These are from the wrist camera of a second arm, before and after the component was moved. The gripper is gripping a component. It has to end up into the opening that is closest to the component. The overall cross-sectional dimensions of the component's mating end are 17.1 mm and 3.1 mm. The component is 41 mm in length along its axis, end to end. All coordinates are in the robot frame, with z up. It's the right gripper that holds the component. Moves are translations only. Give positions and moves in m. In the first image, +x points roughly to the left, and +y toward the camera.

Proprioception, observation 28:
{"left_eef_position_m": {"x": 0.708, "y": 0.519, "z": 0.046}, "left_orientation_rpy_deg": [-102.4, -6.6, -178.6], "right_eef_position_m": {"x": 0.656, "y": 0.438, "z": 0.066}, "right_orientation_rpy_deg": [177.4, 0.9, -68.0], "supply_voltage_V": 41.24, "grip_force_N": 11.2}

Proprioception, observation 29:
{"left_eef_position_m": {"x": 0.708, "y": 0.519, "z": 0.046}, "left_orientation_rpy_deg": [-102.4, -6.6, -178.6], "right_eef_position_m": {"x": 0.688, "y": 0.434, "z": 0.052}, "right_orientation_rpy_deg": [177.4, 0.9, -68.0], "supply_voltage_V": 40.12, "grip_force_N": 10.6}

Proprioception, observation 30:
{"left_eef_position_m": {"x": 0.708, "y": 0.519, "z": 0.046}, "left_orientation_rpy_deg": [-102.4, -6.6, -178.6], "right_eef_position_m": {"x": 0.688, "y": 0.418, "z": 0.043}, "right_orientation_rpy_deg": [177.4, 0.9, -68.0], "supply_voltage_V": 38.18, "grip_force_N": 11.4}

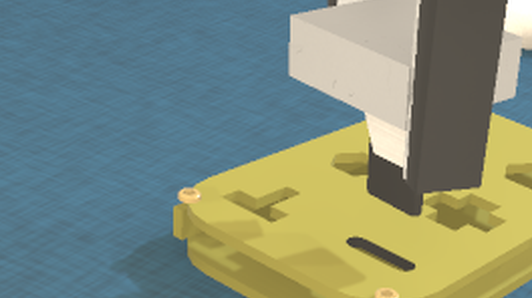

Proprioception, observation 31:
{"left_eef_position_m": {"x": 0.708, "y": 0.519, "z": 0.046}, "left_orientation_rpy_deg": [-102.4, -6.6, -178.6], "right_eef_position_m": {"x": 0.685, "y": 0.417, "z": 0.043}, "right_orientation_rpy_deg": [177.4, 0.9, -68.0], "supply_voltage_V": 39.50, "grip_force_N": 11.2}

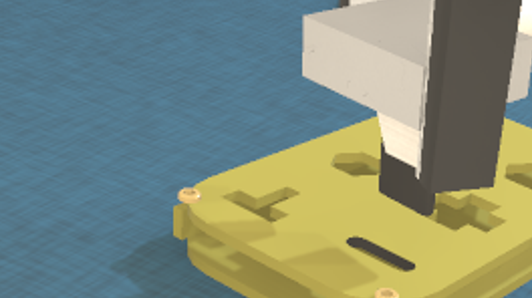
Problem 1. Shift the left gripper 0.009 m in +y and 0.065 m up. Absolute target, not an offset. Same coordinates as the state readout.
{"x": 0.708, "y": 0.528, "z": 0.111}
